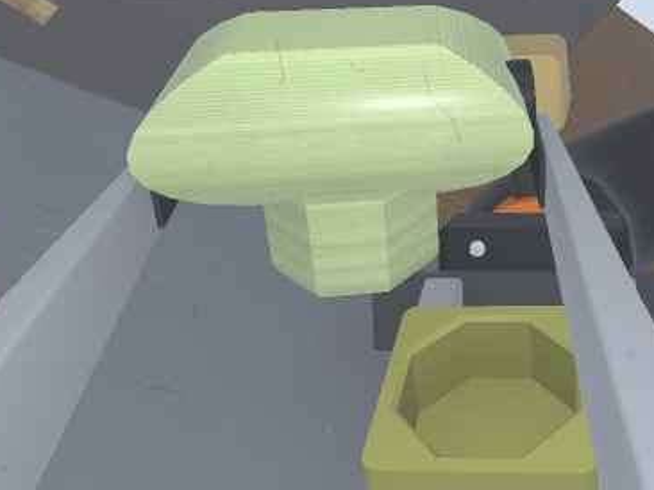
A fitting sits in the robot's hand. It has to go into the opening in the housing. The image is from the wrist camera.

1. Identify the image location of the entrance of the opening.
[489, 378]
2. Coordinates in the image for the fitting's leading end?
[359, 243]
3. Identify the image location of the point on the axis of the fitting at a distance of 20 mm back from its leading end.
[349, 147]
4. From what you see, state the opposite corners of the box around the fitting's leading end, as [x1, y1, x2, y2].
[279, 200, 434, 296]
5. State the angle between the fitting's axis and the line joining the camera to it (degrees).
53
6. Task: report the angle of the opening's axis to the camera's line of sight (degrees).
45
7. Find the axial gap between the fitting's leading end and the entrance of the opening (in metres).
0.022
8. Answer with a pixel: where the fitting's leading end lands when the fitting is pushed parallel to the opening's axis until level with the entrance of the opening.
[374, 340]
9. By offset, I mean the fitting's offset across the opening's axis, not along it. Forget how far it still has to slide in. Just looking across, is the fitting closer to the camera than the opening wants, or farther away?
farther away
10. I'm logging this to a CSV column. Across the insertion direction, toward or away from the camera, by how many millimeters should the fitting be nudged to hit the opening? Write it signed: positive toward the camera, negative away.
15
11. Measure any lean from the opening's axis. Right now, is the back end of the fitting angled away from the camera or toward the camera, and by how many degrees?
Toward the camera, 2 degrees
